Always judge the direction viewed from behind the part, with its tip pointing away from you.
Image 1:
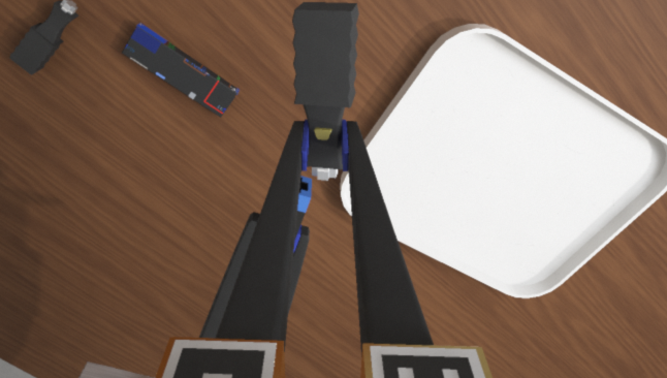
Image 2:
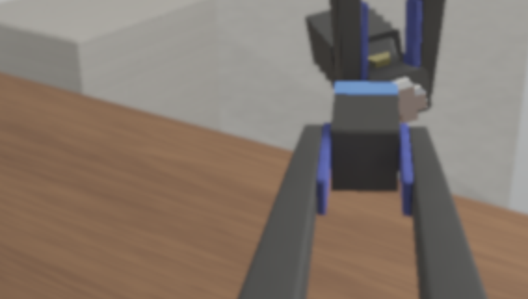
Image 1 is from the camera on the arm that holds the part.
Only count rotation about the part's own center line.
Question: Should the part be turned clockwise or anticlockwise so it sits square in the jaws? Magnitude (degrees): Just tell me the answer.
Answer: anticlockwise, 10 degrees
